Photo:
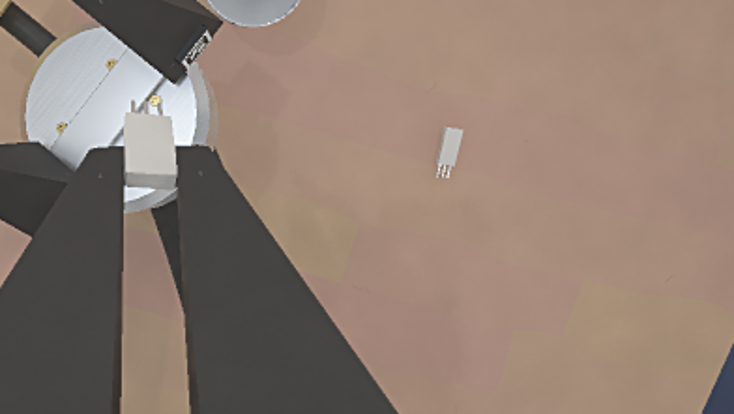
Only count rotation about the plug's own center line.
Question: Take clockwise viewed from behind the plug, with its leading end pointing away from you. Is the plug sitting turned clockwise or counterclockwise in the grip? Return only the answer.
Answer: clockwise
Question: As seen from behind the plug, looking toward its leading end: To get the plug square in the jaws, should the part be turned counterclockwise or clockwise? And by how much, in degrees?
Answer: 8.2° counterclockwise
